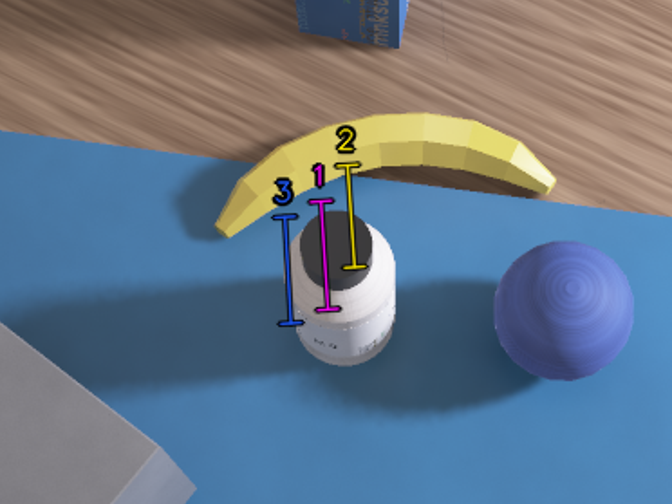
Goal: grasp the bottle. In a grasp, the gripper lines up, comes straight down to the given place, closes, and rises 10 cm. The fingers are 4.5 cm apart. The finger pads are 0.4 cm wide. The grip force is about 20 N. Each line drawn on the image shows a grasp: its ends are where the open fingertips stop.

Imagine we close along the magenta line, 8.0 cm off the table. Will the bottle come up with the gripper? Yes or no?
Yes
